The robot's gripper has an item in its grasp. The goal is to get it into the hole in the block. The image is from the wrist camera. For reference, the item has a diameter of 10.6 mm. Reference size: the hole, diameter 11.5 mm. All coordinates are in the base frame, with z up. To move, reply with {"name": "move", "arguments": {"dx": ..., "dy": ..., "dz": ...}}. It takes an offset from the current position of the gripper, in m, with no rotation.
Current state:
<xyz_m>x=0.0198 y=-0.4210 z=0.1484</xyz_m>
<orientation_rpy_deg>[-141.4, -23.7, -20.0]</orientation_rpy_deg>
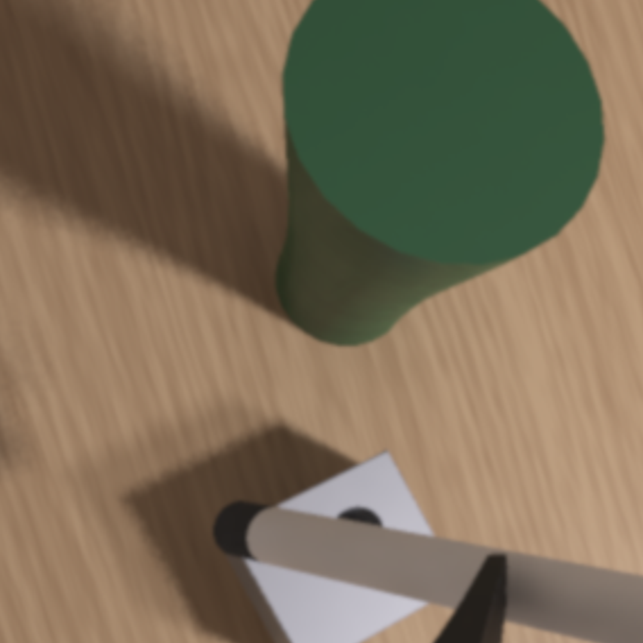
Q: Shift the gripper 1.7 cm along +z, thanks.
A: {"name": "move", "arguments": {"dx": 0.0000, "dy": 0.0000, "dz": 0.0170}}
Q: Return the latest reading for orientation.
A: [-141.4, -23.7, -20.0]
